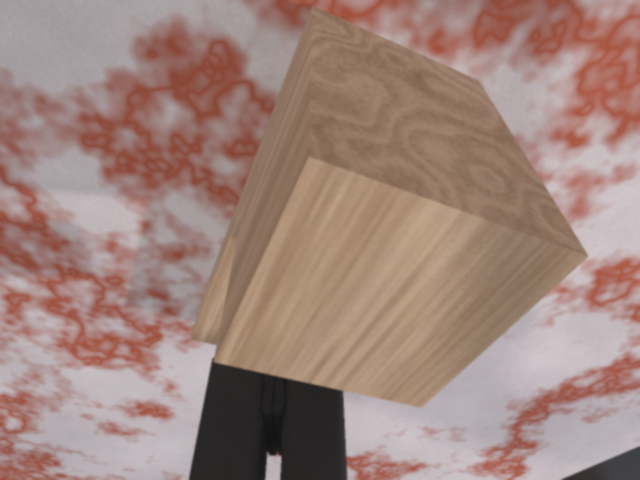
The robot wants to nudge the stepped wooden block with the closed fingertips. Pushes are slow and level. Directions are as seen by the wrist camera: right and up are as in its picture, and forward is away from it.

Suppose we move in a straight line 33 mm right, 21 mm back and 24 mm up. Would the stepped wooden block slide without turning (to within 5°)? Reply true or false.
false

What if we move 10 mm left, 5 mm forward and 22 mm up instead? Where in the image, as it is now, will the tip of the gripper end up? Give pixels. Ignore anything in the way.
[243, 292]

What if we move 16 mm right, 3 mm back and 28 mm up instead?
[340, 272]

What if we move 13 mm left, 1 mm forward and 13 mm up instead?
[231, 325]

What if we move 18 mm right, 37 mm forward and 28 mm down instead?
[341, 428]

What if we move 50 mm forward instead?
[290, 337]

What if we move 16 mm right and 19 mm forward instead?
[338, 358]

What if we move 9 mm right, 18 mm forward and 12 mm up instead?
[314, 318]

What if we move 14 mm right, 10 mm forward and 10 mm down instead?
[332, 401]
